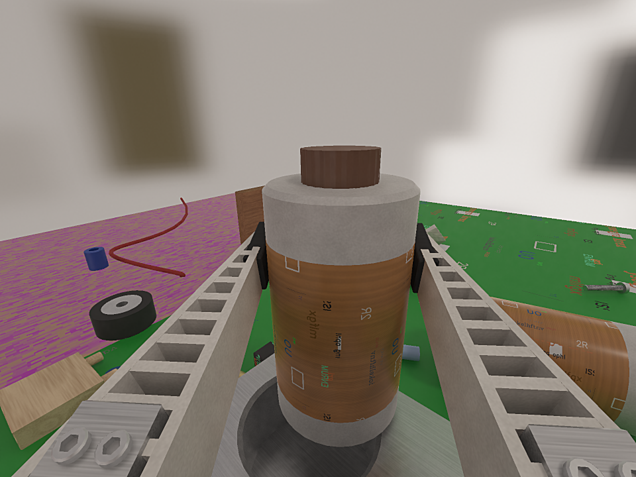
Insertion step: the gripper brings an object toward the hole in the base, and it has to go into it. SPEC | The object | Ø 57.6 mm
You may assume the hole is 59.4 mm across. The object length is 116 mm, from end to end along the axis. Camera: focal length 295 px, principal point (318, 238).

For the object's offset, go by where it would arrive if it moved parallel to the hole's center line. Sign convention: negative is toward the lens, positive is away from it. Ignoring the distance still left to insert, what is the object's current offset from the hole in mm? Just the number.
15.3

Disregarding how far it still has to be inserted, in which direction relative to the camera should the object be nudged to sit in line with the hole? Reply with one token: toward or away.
toward

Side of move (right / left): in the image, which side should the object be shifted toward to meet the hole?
Left

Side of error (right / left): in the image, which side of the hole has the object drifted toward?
Right
